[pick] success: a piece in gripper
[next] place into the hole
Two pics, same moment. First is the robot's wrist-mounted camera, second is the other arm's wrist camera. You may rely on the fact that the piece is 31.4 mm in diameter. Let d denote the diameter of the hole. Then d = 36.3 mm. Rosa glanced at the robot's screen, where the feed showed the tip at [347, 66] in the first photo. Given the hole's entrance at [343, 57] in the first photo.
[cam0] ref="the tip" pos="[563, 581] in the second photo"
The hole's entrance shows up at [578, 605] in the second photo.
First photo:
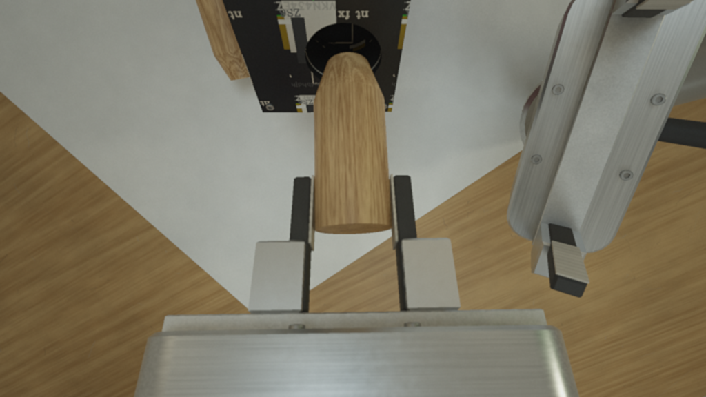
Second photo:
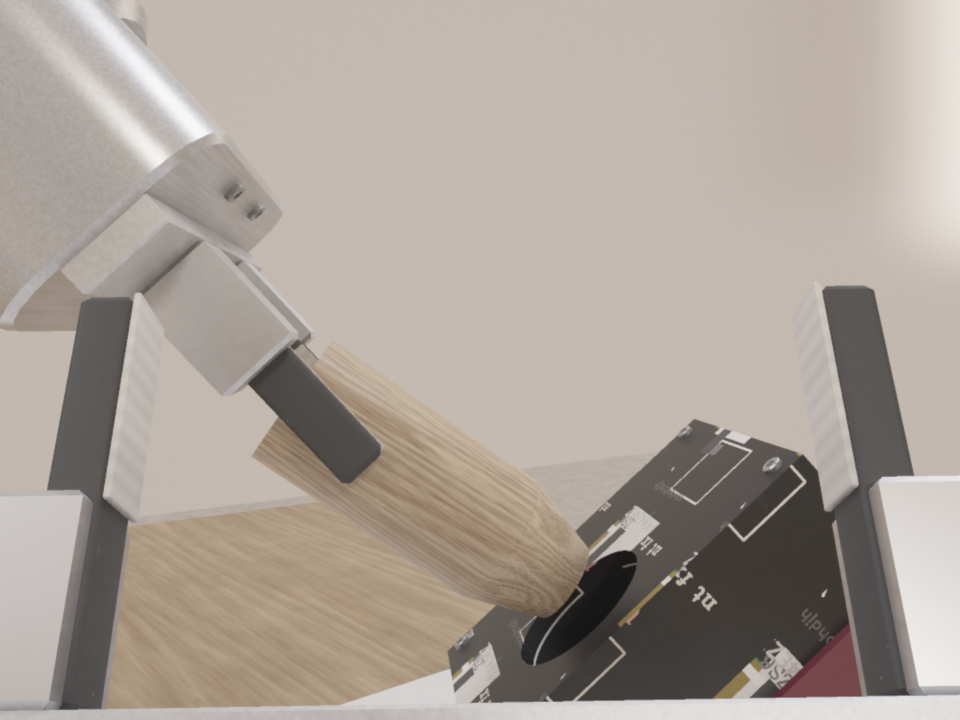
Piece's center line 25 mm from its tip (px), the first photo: [349, 115]
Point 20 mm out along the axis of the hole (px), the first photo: [343, 89]
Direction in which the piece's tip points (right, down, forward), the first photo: [-0.04, -0.97, 0.23]
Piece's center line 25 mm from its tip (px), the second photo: [476, 522]
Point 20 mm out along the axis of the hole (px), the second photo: [521, 544]
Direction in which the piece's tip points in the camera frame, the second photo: [0.81, 0.57, 0.12]
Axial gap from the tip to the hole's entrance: 7.3 mm
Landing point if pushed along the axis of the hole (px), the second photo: [584, 603]
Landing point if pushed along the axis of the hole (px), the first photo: [347, 55]

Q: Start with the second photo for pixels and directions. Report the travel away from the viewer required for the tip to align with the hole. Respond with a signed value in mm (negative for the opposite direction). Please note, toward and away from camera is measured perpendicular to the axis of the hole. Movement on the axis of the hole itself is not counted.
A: 2.0

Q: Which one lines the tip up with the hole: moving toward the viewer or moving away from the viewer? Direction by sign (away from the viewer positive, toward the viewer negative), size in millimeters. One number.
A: 2.0

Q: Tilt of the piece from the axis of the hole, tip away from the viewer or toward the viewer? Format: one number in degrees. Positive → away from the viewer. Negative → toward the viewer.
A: 1

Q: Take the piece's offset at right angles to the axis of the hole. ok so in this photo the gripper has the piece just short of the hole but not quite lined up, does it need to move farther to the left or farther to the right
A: farther to the left

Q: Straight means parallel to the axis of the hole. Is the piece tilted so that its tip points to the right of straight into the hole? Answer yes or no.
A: yes

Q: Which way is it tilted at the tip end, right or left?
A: right

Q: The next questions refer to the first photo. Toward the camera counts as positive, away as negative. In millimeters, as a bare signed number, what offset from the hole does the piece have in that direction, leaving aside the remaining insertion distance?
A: 1.6

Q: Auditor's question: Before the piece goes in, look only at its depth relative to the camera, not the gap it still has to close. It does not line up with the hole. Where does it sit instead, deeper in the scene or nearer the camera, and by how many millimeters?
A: Nearer the camera, 1.6 mm

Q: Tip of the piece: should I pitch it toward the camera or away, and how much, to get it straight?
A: Away, 12°
